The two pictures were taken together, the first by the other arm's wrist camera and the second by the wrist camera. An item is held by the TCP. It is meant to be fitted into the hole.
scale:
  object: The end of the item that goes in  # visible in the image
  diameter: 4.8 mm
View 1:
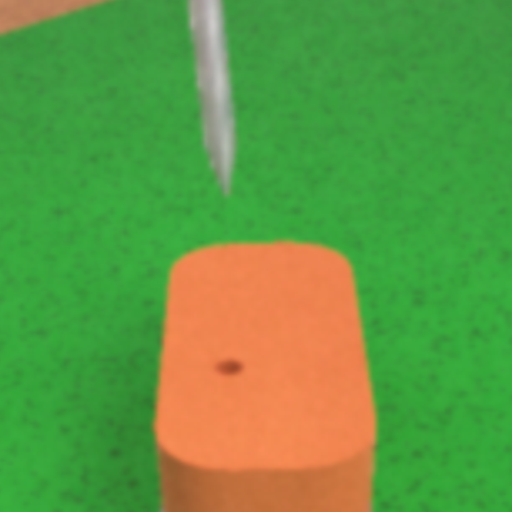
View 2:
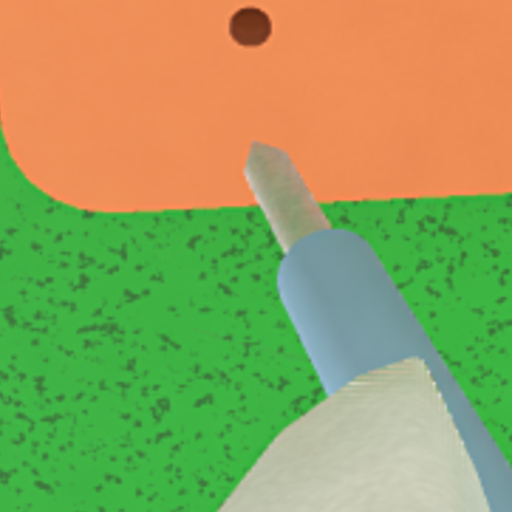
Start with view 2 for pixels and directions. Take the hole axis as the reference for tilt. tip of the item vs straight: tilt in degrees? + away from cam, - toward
+5°

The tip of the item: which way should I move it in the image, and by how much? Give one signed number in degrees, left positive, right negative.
-11°

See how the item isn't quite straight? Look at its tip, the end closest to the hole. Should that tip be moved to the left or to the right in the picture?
Right

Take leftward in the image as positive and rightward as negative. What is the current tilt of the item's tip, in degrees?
11°
